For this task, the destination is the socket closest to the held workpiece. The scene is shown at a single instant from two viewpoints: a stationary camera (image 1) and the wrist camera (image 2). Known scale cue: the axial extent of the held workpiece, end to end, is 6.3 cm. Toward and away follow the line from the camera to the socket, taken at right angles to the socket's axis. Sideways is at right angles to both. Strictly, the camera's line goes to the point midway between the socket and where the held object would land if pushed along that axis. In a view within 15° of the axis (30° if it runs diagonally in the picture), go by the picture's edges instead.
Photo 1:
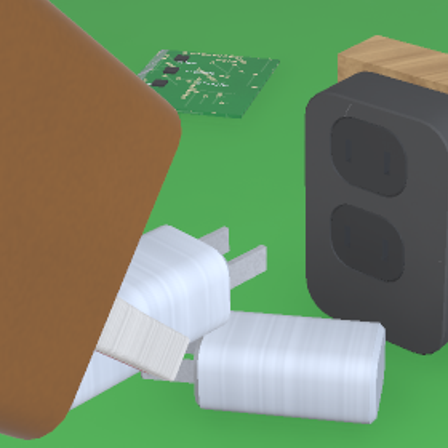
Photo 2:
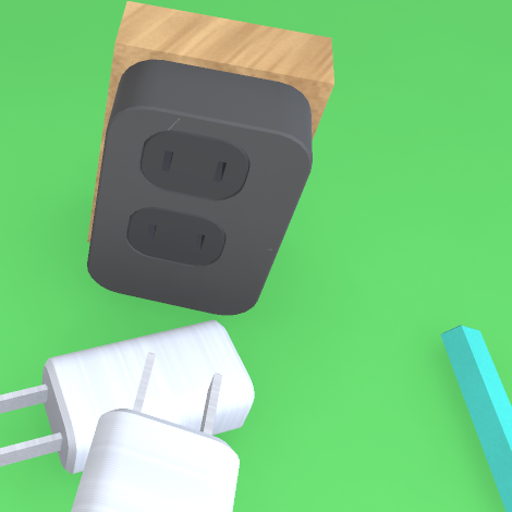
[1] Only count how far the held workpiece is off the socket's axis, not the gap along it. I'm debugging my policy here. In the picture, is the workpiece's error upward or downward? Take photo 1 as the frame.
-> Downward
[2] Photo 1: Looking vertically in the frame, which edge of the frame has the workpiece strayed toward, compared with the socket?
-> The bottom edge
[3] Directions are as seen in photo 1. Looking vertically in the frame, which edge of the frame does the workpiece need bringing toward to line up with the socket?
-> The top edge
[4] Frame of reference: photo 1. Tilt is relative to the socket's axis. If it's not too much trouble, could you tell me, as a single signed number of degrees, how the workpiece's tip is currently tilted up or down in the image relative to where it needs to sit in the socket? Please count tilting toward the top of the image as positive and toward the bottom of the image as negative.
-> -3.8°
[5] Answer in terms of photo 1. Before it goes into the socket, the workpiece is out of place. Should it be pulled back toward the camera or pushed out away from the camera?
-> Pushed out
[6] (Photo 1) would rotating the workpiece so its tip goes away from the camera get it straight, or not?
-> yes
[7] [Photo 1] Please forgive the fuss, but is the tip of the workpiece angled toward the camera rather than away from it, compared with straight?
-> Yes
